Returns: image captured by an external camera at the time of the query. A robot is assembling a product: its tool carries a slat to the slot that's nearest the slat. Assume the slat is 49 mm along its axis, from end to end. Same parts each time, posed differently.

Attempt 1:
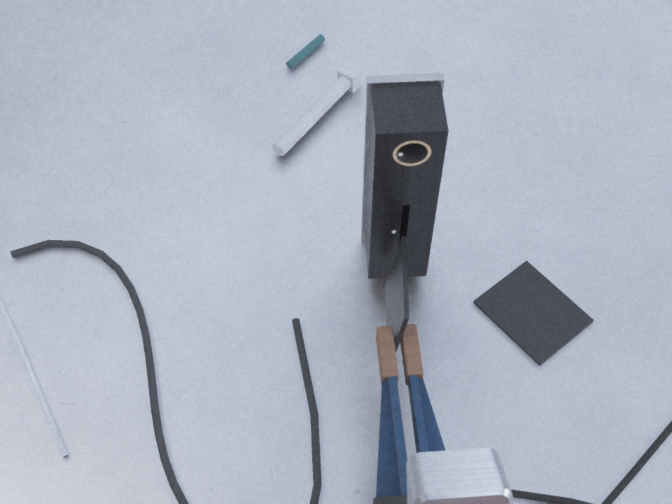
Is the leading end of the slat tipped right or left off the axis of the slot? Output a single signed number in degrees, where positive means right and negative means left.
4
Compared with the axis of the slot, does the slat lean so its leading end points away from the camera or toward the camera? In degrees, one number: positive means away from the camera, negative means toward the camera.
6
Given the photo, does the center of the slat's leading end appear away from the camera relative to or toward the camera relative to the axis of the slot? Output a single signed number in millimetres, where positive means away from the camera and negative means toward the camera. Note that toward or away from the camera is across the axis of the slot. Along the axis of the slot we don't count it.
15.7

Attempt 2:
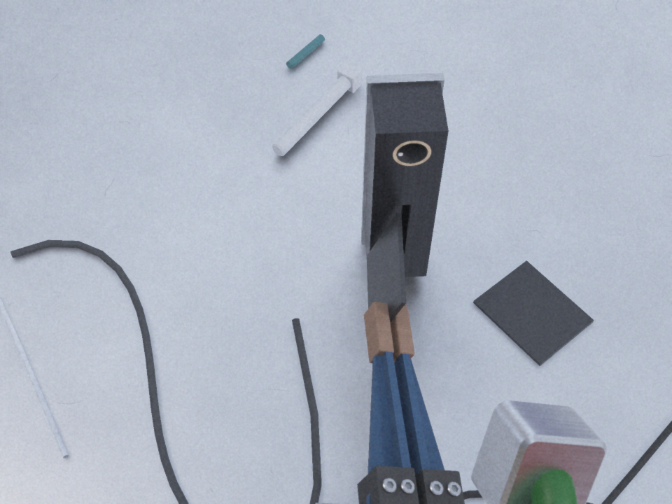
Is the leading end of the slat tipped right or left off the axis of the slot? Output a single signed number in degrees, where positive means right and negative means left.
3
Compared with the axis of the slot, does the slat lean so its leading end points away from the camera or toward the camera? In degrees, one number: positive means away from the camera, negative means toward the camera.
-1
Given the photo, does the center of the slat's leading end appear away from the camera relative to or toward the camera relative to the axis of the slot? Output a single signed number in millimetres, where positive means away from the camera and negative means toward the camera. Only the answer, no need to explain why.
-1.9

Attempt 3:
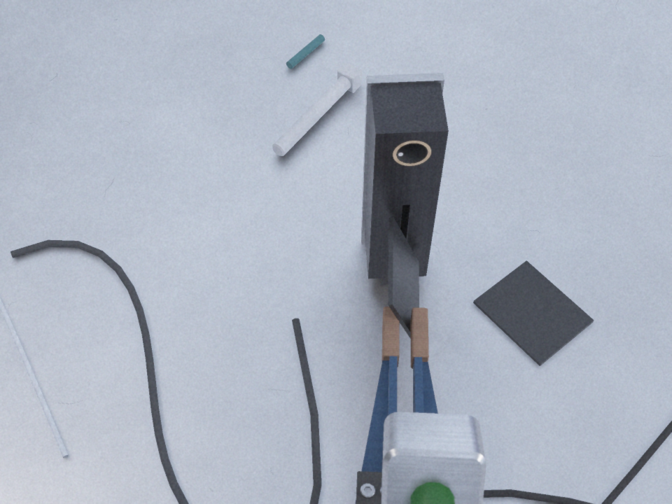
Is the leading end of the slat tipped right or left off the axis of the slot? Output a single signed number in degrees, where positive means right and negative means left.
5
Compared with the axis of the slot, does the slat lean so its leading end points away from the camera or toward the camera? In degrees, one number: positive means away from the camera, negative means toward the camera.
1
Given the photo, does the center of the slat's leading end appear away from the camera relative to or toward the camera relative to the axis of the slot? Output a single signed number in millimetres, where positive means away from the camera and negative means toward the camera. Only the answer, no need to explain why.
3.5

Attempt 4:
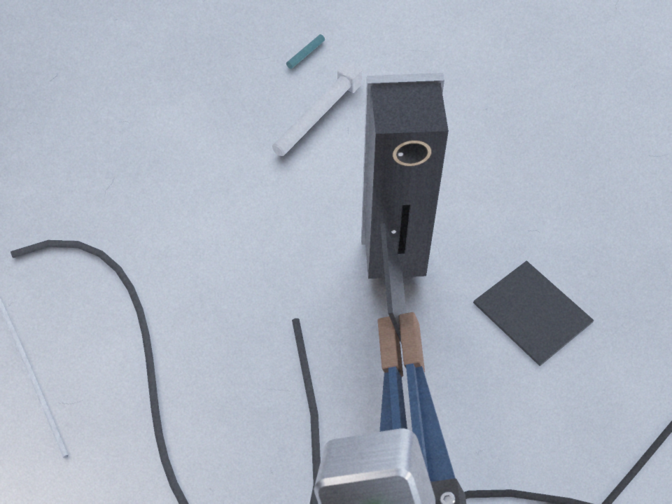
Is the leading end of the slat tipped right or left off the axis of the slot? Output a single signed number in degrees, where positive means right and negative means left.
1
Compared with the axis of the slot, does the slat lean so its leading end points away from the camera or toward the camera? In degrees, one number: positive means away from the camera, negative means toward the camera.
0
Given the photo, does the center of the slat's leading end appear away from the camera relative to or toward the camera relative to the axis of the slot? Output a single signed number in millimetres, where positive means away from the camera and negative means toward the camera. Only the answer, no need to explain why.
0.4

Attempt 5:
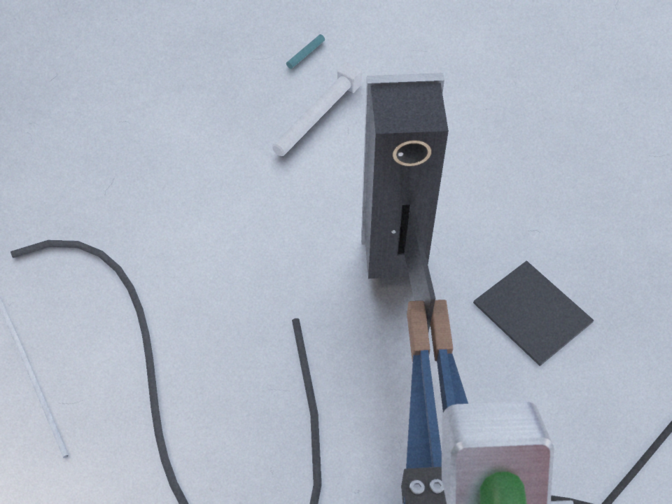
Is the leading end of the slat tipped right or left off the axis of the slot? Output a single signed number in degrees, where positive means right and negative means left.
-5
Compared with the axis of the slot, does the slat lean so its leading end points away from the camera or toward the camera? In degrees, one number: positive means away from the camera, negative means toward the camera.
-3
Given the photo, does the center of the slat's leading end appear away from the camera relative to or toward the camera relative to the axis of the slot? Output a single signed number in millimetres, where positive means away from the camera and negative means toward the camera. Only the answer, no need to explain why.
-2.1

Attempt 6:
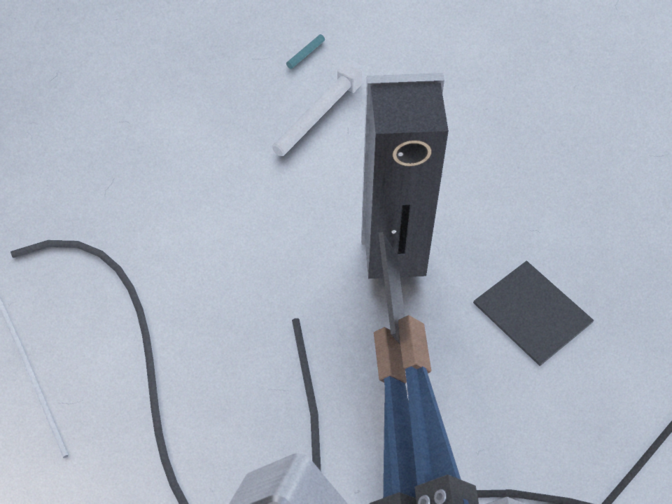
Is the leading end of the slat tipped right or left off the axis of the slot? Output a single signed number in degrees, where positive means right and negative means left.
-1
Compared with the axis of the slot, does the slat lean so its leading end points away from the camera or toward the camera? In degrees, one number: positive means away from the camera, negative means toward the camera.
-16
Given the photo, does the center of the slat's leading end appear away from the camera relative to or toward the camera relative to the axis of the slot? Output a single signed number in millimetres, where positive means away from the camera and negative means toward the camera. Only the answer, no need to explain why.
-2.3

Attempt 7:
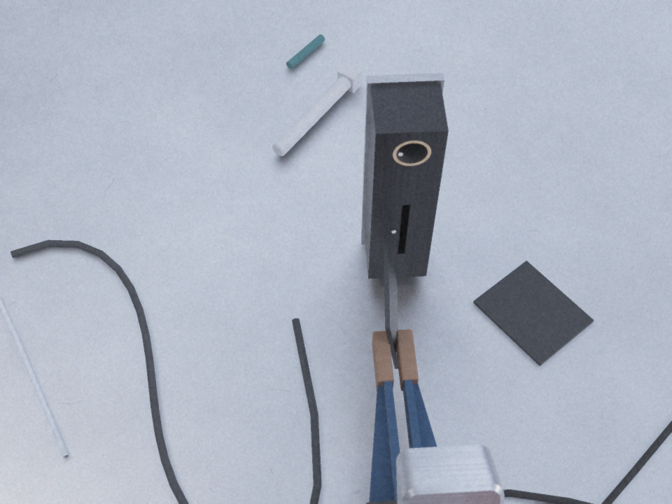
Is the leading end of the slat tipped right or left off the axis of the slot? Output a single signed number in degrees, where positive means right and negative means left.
4
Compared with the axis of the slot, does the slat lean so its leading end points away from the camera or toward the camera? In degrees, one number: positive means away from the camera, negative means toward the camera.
1
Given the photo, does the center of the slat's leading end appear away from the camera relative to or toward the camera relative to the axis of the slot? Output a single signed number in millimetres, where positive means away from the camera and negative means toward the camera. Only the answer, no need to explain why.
8.7

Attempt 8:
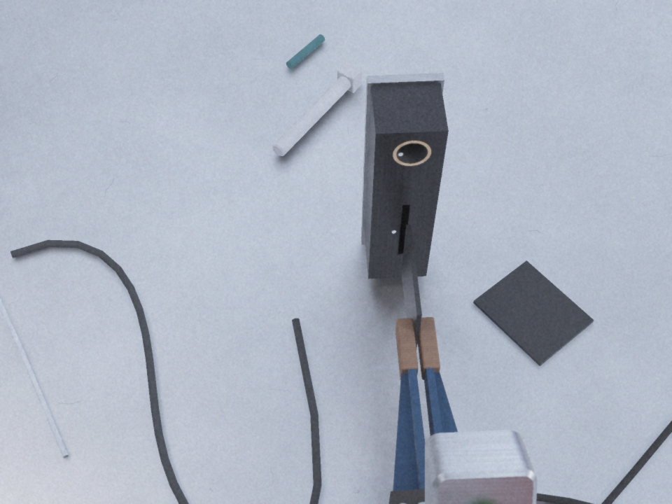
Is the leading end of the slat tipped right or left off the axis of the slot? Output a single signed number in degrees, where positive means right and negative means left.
0
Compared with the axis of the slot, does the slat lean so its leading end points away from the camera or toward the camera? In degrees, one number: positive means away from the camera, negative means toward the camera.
0
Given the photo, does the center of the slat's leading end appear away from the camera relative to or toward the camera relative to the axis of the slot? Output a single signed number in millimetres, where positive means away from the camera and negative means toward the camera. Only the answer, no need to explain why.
0.0
